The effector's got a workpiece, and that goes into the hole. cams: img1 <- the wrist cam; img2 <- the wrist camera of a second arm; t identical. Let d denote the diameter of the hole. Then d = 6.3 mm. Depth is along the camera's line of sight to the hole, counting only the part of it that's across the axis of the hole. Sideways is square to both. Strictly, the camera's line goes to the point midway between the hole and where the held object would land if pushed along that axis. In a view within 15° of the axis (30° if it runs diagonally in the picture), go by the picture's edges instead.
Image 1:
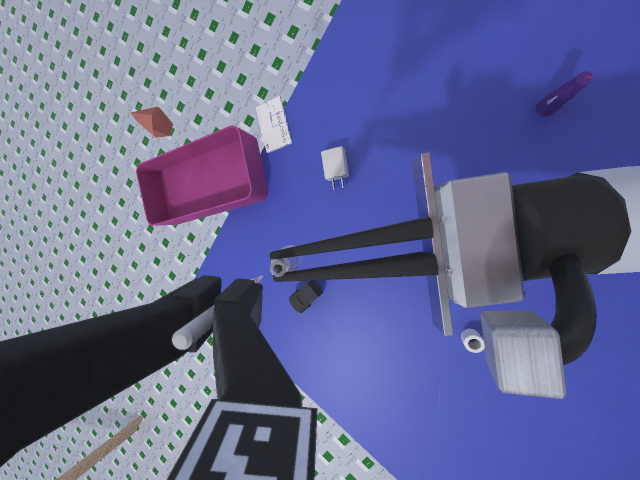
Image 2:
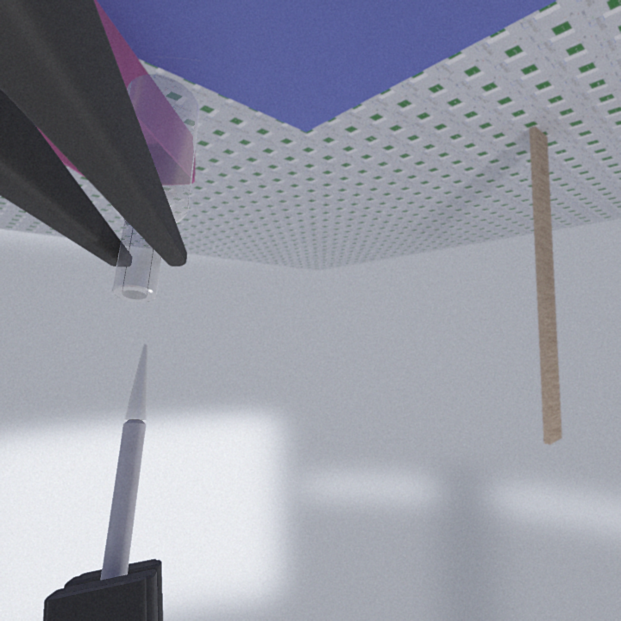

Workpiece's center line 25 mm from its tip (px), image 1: (250, 285)
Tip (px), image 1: (262, 276)
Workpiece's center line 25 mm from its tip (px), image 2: (132, 439)
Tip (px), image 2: (145, 344)
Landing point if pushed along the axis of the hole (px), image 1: (266, 272)
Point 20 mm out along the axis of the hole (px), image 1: (271, 274)
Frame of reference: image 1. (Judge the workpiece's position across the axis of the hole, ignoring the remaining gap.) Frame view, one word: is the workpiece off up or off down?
down
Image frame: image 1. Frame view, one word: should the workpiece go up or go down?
up
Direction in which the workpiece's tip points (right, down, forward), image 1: [0.00, -0.04, 1.00]
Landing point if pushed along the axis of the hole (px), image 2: (150, 306)
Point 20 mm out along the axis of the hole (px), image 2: (123, 368)
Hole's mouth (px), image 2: (134, 295)
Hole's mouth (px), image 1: (277, 268)
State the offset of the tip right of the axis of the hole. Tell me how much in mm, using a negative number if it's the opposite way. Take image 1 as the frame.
-8
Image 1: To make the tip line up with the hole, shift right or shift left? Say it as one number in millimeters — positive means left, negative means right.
-8
